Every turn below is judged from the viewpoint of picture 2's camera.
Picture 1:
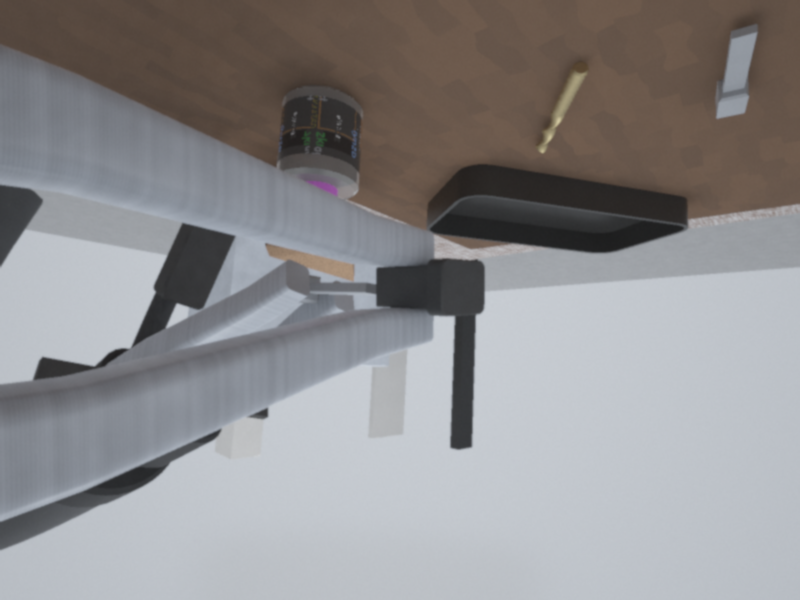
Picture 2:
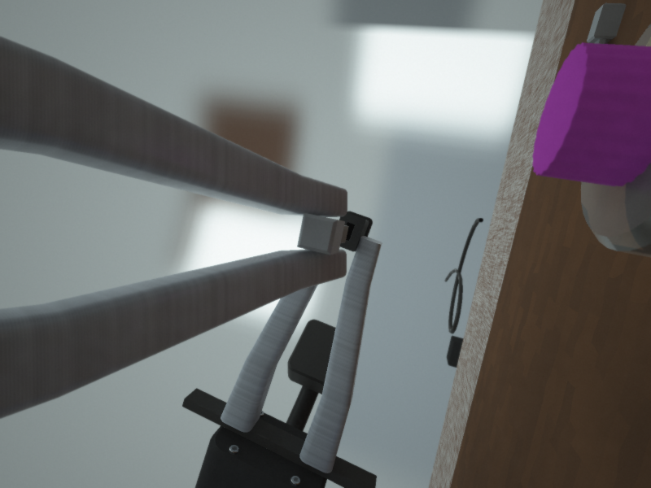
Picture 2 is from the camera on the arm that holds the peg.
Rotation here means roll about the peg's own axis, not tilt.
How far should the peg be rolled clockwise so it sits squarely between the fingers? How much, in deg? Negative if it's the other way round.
-11.3

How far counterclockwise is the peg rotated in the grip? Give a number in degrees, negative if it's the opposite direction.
-11.3
